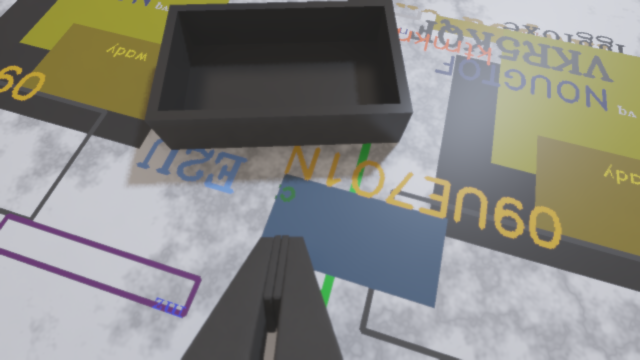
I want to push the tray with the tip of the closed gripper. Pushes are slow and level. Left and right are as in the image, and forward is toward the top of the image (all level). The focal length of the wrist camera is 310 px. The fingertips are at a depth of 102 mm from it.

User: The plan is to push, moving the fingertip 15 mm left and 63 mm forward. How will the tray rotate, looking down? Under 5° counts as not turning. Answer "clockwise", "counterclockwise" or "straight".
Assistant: clockwise

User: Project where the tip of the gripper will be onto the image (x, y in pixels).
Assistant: [252, 95]

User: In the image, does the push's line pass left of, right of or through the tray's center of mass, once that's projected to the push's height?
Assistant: Left of it

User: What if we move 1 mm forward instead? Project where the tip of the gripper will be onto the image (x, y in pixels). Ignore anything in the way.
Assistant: [283, 247]

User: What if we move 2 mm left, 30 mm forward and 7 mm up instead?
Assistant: [278, 158]

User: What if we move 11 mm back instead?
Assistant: [281, 285]
